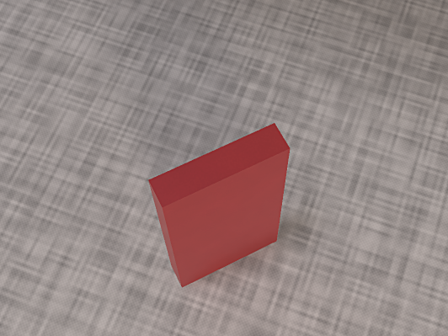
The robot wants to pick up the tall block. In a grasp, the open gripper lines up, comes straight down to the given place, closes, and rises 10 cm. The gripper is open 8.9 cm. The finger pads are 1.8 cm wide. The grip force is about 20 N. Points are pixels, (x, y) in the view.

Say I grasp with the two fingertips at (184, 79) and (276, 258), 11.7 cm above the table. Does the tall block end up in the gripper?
No
